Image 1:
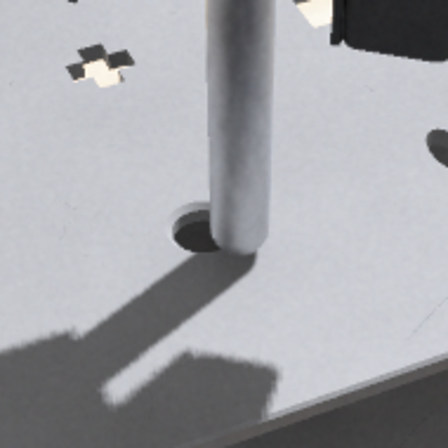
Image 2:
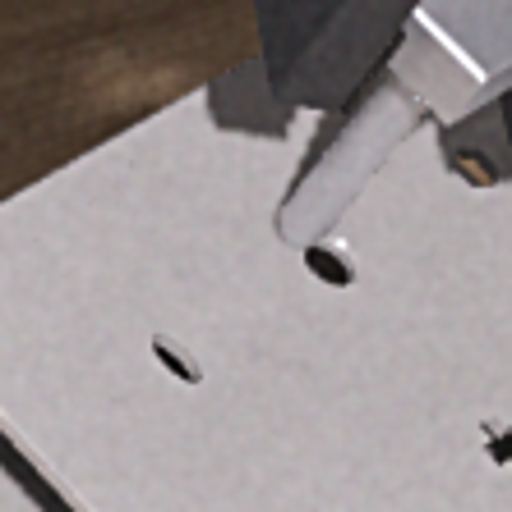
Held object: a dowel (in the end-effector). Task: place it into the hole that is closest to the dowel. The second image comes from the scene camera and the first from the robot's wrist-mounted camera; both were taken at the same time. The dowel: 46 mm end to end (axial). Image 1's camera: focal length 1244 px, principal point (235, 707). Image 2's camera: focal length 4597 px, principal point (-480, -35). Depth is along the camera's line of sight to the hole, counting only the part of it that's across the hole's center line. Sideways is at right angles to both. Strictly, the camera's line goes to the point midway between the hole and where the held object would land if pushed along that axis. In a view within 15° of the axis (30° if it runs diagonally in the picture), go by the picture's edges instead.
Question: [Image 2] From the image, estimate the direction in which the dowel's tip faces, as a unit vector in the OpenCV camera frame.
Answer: [-0.33, 0.62, 0.71]

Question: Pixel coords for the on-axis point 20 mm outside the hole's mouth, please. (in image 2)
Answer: (408, 161)

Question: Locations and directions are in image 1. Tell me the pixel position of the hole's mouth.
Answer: (202, 226)

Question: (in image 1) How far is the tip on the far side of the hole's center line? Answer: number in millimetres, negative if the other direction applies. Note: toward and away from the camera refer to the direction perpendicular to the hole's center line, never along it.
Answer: -3.6

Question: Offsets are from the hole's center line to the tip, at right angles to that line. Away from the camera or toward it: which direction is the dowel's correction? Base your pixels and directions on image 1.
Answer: Away from the camera.

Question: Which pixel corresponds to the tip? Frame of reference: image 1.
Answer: (239, 248)

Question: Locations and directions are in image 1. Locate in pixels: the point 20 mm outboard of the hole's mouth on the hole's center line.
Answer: (197, 51)

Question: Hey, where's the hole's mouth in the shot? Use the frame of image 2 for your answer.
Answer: (331, 260)

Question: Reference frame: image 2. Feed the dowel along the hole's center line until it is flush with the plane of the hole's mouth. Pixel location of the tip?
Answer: (292, 238)

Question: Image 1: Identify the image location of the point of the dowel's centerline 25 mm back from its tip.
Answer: (240, 20)

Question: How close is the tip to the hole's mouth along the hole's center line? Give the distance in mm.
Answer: 0.2 mm

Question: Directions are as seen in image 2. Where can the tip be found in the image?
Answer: (293, 237)

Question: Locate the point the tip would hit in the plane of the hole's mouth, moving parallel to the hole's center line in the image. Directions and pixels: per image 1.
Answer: (239, 249)
